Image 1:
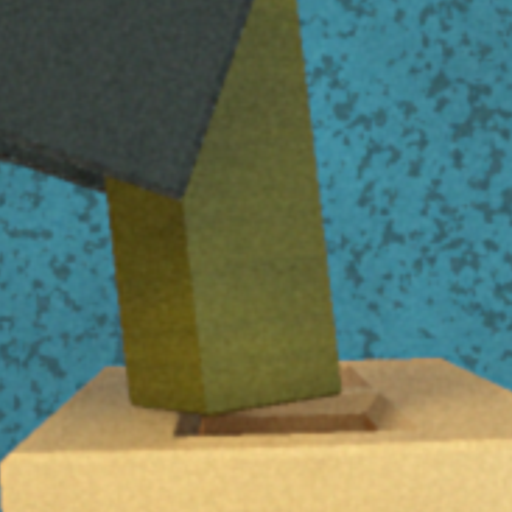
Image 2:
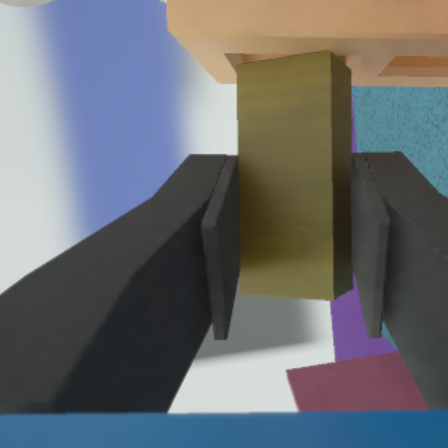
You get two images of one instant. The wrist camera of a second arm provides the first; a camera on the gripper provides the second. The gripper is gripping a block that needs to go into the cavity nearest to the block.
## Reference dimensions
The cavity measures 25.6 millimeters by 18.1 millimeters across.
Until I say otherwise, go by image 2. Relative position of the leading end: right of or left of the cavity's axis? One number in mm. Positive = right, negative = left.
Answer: 0.0

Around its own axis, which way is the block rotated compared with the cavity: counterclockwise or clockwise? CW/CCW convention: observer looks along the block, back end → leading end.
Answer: counterclockwise

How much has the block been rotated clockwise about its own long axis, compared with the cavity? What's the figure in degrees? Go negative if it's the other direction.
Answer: -24

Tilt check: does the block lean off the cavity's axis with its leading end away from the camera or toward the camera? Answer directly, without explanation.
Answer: away

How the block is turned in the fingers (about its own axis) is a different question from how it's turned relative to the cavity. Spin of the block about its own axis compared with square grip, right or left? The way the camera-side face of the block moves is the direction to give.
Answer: left

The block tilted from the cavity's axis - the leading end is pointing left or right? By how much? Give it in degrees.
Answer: left, 2 degrees

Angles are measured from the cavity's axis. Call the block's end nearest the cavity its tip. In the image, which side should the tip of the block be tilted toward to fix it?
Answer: Right

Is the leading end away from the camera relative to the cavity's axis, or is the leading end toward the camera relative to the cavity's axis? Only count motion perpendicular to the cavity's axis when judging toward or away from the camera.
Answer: toward

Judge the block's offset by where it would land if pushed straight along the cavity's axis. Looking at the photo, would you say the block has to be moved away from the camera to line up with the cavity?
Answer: Yes
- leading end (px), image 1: x=230, y=401
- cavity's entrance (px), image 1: x=289, y=412
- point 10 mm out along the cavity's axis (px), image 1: x=286, y=313
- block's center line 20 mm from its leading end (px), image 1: x=207, y=202
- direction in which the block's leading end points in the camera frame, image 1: [0.11, 0.99, 0.01]
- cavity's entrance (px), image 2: x=294, y=65
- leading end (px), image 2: x=294, y=65
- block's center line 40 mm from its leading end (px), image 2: x=297, y=247
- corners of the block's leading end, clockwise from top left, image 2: x=236, y=63, x=330, y=48, x=351, y=67, x=265, y=79
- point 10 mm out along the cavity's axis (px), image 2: x=293, y=109
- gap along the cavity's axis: 1.3 mm
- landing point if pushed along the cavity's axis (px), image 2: x=294, y=59
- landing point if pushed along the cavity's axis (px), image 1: x=230, y=414
